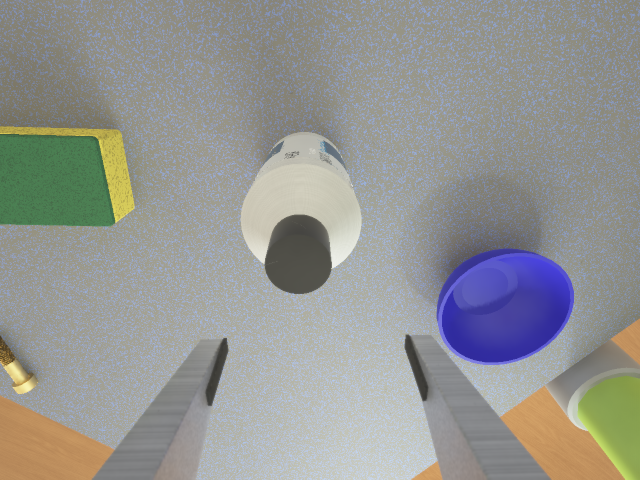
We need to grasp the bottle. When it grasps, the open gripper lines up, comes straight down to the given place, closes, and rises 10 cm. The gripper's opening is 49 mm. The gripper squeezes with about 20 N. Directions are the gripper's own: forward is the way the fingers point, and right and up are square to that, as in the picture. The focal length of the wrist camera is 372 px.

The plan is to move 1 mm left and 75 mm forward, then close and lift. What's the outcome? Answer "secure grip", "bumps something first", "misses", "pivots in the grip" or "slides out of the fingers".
secure grip

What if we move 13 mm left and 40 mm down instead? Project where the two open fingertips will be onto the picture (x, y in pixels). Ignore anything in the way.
(201, 444) and (355, 440)

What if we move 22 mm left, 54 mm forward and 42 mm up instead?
(184, 152) and (320, 151)

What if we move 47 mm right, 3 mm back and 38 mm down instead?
(391, 444) and (547, 440)

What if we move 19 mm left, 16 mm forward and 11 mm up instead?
(171, 282) and (333, 279)

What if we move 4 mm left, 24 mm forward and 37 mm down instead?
(242, 379) and (372, 376)

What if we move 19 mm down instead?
(234, 395) and (399, 391)

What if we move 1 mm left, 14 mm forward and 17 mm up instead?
(226, 265) and (394, 262)
